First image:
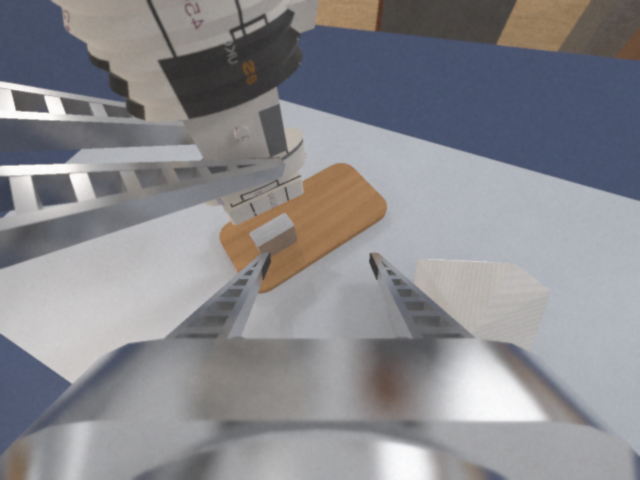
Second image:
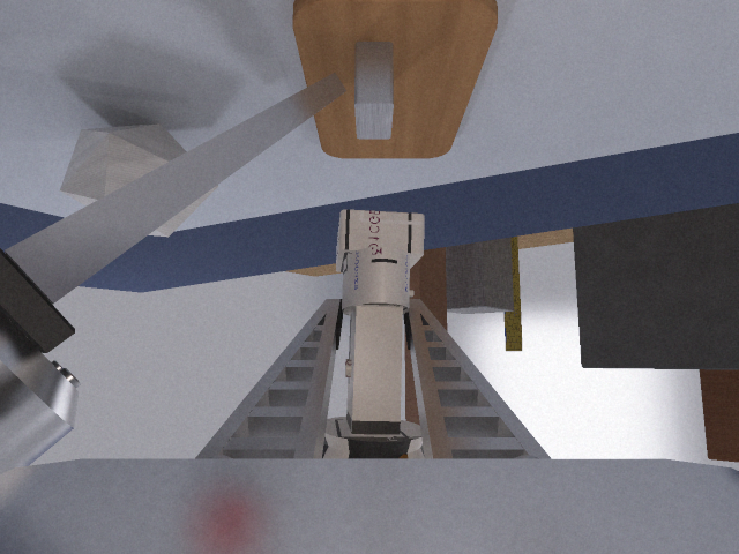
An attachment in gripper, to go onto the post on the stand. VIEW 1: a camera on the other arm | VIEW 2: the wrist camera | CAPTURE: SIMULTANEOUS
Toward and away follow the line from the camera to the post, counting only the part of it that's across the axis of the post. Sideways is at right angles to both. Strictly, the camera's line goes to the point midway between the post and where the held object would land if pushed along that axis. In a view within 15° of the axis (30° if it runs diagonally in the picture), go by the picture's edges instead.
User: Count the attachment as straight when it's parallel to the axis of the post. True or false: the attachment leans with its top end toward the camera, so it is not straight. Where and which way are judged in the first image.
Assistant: True

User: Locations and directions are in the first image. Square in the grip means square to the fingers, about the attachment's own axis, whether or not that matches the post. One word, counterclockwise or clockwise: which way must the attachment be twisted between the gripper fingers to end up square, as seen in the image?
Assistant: counterclockwise

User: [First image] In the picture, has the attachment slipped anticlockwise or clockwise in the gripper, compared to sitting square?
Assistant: clockwise

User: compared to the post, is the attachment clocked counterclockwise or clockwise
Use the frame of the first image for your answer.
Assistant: clockwise

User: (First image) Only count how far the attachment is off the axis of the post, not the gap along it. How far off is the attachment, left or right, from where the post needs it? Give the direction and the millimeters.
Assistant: 1.3 mm right

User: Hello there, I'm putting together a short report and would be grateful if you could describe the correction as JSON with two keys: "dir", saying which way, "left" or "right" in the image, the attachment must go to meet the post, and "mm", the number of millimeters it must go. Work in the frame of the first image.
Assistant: {"dir": "left", "mm": 1.3}

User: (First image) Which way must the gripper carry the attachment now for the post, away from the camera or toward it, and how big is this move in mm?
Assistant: Toward the camera, 1.0 mm.

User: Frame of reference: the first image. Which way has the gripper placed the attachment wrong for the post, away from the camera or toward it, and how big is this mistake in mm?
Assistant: Away from the camera, 1.0 mm.

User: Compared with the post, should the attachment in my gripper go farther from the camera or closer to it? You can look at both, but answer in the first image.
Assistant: It should go closer to the camera.
